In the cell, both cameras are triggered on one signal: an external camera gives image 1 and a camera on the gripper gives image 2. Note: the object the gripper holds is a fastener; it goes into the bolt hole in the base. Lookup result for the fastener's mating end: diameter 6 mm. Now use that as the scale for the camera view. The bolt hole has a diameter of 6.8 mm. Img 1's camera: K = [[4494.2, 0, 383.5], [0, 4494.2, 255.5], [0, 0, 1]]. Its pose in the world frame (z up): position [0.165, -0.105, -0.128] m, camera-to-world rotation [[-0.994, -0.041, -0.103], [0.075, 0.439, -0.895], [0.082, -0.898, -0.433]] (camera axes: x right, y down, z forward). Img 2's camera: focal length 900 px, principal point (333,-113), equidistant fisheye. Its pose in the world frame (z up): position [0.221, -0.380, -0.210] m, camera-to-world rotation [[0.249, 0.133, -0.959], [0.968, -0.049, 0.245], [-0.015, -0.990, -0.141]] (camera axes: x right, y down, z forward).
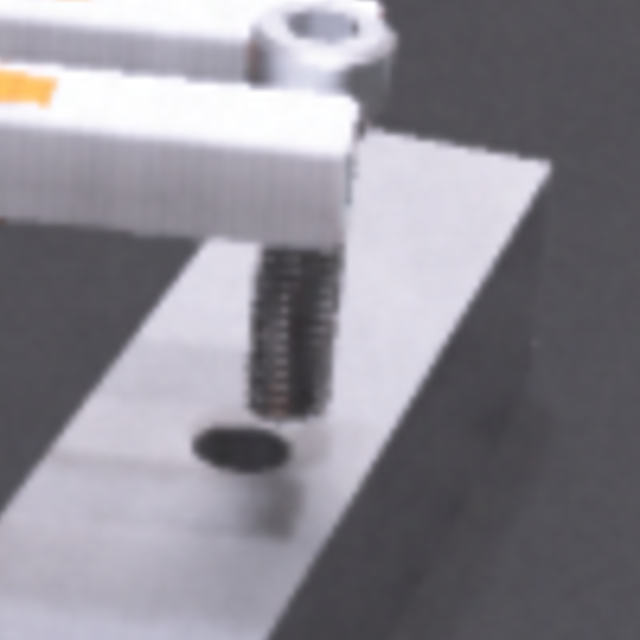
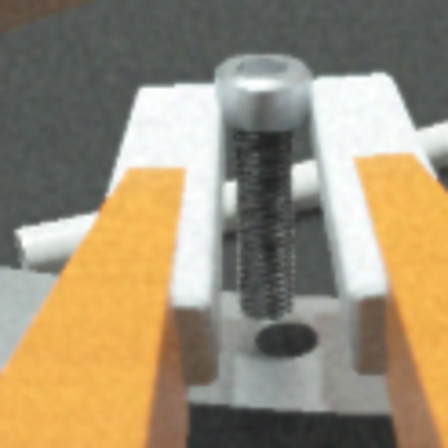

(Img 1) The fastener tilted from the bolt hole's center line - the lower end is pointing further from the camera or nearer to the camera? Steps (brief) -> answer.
If it were straight, the fastener would be seen about 62° from end-on
It's seen about 61° from end-on
Its top leans 62 - 61 = 1° nearer to the camera, so its lower end points further from the camera
So: Further

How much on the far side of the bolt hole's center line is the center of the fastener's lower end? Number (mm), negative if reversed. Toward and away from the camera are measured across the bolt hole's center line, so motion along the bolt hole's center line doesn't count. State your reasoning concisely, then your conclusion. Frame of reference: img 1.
Img 1: lower end at (285,405), bolt hole at (241,448)
Img 2: lower end at (266,308), bolt hole at (287,339)
Let g be the gap along the axis, d the offset away from img 1's camera, and s the offset to the right in img 1
s ≈ 2.7 mm
In img 1 it looks 3.1 mm out along the axis: 0.88 g + 0.47 d = 3.1
In img 2 it looks -2.1 mm across the axis (right is positive): -1.0 d - 0.09 s = -2.1
Solving: g = 2.5 mm, d = 1.9 mm
So: 1.9
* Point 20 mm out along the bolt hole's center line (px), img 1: (263,174)
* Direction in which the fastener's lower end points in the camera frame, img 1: [-0.09, 0.88, 0.46]
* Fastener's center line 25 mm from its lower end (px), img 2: (263,93)
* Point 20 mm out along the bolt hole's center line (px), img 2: (280,175)
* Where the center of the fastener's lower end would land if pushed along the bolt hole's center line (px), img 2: (267,326)
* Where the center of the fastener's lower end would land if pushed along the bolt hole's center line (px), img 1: (283,438)

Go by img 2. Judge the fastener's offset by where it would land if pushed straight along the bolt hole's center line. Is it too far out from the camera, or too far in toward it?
Too far out from the camera, 2.5 mm.

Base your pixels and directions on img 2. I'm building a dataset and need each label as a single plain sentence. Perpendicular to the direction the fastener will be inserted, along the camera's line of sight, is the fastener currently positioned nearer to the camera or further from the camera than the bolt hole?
It is positioned further from the camera.
